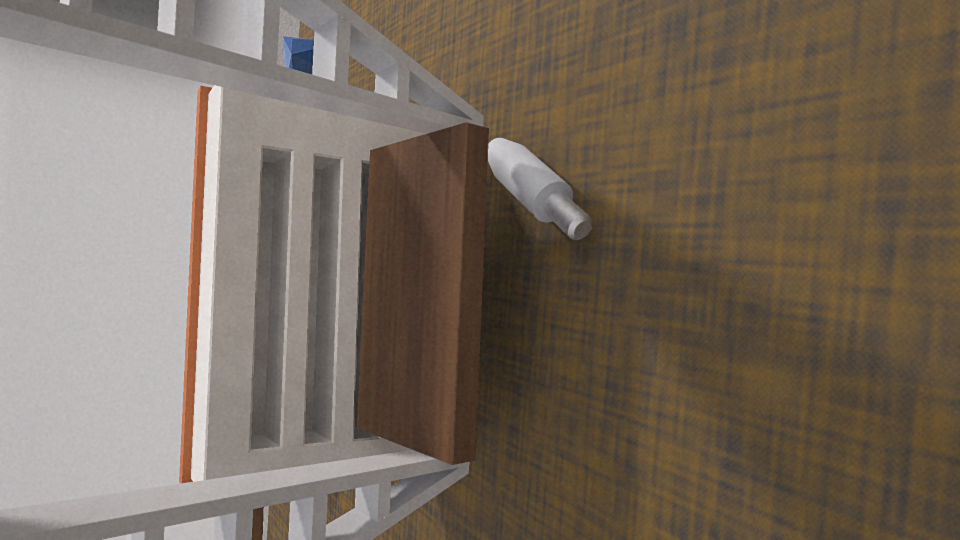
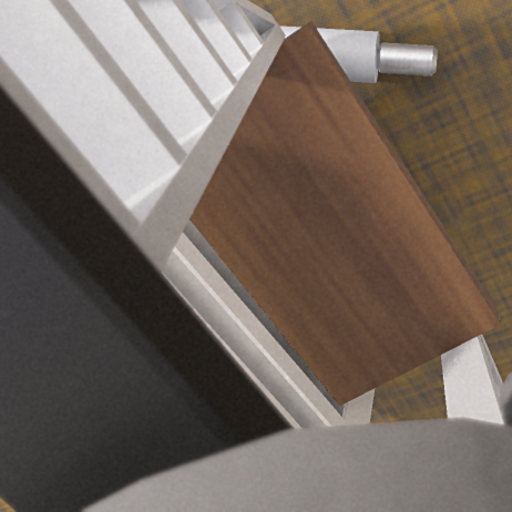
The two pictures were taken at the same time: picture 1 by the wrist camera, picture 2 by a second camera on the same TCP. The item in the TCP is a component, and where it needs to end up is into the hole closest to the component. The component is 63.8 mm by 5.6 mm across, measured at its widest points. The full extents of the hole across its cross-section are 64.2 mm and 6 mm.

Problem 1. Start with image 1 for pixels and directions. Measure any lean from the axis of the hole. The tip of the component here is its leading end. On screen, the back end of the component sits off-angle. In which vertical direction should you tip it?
Up
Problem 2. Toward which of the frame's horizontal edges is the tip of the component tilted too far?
Toward the top edge
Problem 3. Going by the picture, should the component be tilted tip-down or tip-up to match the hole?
tip-down
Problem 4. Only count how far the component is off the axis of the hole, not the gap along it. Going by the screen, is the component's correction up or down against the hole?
The correction is down on the screen.
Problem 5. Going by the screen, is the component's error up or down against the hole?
The error is up on the screen.
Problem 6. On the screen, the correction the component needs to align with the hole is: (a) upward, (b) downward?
(b) downward
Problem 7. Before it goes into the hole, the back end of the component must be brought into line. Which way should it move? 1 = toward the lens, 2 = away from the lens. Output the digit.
1
